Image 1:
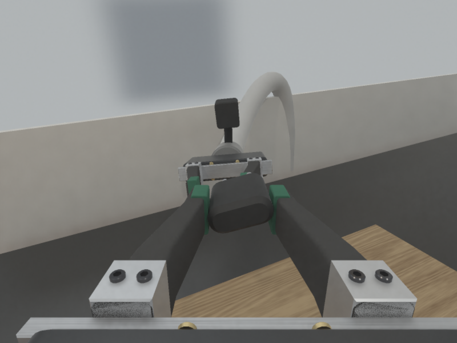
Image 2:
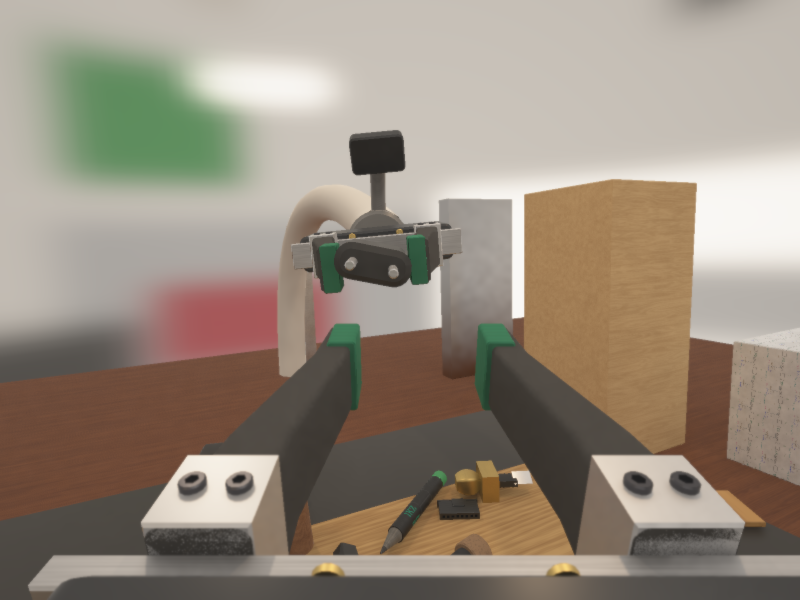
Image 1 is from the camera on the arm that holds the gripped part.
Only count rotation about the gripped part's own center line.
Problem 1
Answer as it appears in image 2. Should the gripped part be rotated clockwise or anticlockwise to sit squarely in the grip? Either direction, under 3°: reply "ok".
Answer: anticlockwise
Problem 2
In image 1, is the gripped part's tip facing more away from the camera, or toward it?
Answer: away
